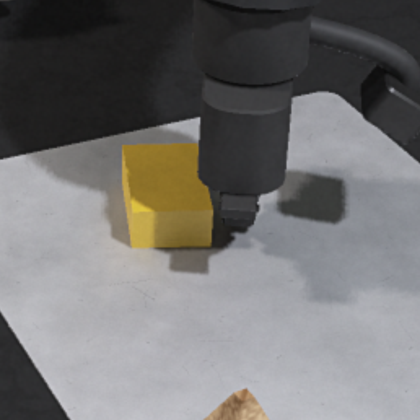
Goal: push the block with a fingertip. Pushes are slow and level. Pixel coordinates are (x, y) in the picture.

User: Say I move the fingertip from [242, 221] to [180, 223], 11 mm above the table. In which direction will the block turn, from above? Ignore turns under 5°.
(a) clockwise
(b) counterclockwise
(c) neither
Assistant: a
